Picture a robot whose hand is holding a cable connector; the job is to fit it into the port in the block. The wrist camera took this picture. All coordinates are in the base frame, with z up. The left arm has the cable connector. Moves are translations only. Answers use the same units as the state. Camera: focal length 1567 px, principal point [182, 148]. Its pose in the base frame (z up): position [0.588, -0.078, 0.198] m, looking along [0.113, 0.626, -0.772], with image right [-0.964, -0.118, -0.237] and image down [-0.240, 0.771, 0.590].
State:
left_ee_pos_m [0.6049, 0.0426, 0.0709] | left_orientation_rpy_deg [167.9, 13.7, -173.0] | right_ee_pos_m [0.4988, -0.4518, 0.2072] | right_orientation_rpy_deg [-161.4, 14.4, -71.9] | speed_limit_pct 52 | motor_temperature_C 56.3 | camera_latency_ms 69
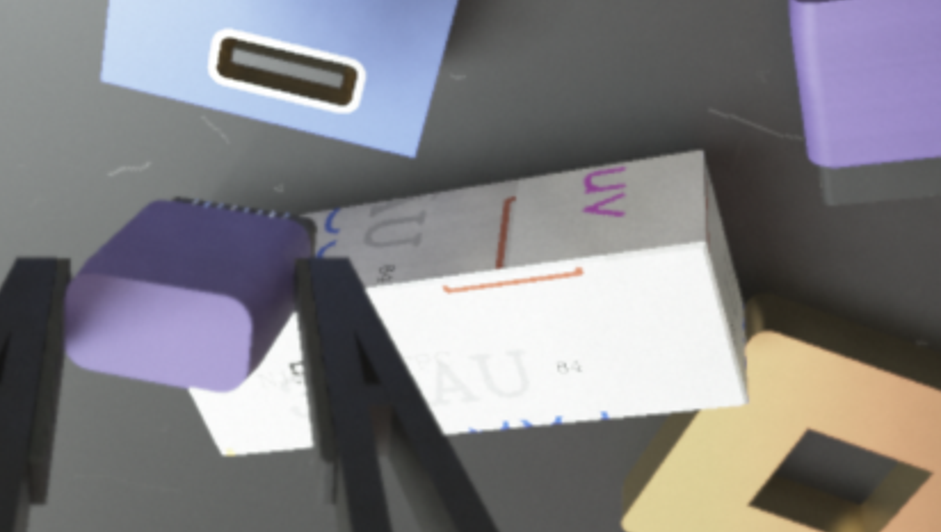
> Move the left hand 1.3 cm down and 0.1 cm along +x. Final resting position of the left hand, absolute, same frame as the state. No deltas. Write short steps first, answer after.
Now at [0.6049, 0.0426, 0.0709]
Move by [0.0010, 0.0000, -0.0130]
x: 0.6049 + 0.0010 = 0.6059
y: 0.0426 + 0.0000 = 0.0426
z: 0.0709 - 0.0130 = 0.0579
Final answer: [0.6059, 0.0426, 0.0579]
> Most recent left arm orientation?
[167.9, 13.7, -173.0]
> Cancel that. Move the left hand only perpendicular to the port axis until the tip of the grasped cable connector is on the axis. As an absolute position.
[0.6055, 0.0379, 0.0709]
